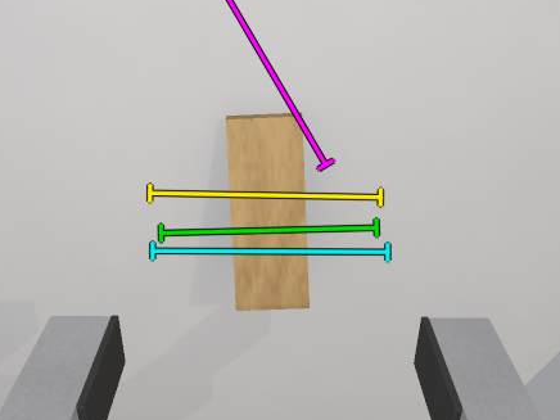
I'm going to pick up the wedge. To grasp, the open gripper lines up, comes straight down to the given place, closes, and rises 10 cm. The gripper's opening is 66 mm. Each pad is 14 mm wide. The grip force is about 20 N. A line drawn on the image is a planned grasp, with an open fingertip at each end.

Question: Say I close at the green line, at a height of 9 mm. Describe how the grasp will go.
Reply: It's held firmly, and lifts cleanly.
